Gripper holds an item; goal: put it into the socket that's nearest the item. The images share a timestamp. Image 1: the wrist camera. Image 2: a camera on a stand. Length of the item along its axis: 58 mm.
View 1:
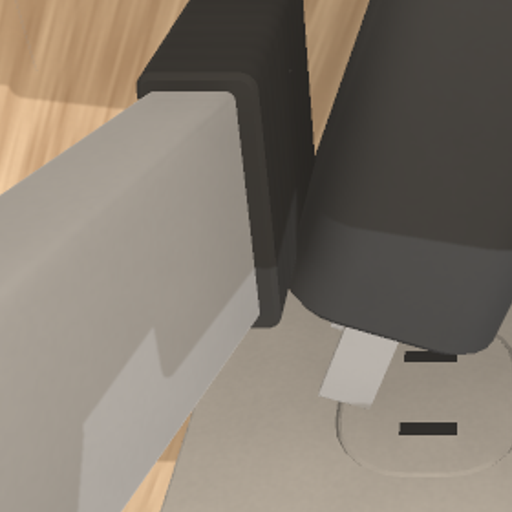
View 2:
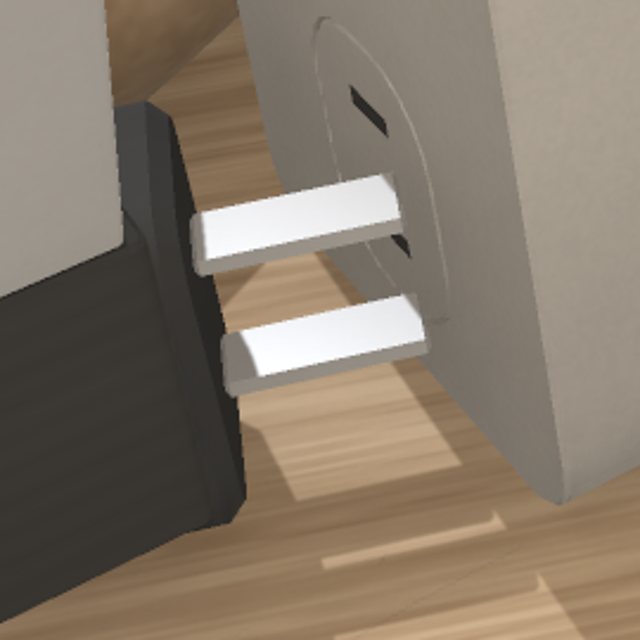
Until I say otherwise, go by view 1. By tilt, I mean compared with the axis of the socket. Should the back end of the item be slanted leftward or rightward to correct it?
It should be slanted leftward.
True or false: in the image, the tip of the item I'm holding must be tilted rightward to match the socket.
True
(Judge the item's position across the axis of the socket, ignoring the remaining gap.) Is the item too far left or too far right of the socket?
left
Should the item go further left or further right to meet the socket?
right
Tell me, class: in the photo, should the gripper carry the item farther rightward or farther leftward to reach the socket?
It should carry it farther rightward.
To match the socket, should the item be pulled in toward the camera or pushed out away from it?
Pulled in
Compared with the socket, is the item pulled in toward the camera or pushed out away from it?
Pushed out
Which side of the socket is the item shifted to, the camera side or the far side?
The far side, 3.1 mm.
